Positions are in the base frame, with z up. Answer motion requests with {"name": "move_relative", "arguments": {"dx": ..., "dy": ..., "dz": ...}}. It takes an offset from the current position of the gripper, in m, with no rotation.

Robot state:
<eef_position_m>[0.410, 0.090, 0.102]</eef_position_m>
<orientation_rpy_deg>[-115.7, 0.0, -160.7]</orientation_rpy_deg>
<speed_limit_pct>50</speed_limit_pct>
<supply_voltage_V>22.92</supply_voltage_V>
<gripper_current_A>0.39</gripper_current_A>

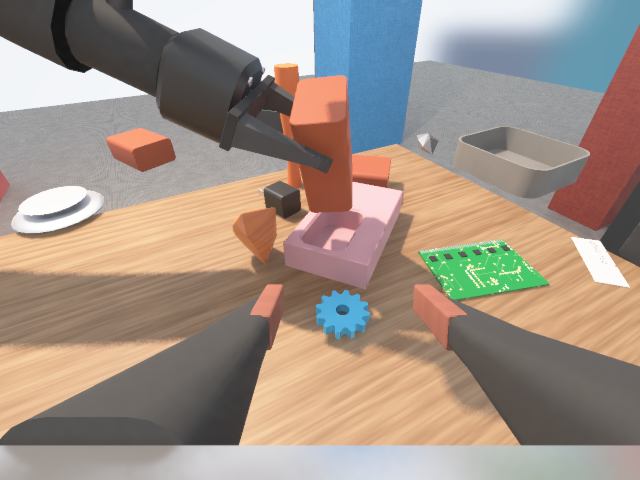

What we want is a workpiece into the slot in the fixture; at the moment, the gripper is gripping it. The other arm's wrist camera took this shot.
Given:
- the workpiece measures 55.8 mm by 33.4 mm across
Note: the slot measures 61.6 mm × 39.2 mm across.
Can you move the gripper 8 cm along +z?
{"name": "move_relative", "arguments": {"dx": 0.000, "dy": 0.000, "dz": 0.080}}
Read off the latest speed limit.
50%
